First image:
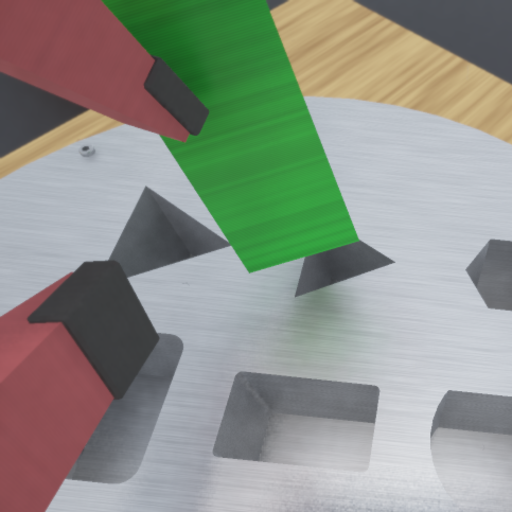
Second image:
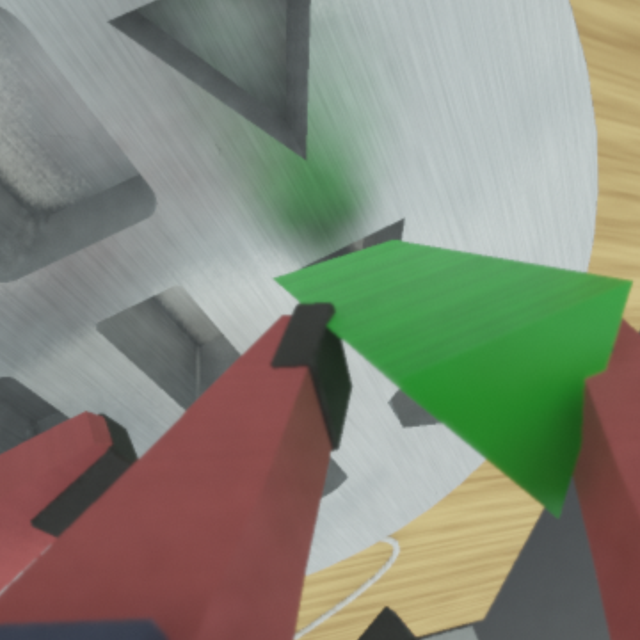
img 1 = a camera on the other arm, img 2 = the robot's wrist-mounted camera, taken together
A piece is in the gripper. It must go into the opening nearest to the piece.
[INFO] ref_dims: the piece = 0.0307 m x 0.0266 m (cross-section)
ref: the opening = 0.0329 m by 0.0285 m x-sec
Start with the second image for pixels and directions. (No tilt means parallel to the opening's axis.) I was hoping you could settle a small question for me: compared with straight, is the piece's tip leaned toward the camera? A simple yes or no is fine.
No

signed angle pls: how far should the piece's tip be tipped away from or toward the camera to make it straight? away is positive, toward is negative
-17°

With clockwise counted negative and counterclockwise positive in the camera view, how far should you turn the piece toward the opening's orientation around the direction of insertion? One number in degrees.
+12°

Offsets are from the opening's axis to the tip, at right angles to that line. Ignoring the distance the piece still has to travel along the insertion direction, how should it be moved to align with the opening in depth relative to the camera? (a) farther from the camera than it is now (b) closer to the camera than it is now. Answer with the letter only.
a

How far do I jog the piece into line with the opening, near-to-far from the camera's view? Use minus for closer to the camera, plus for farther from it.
+6 mm

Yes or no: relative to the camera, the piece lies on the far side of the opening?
No

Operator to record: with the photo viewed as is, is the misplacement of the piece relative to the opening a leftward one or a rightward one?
Leftward

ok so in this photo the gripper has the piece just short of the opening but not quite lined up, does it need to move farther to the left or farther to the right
farther to the right

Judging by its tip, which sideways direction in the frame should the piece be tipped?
Right

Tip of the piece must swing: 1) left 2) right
2

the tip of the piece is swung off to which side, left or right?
left
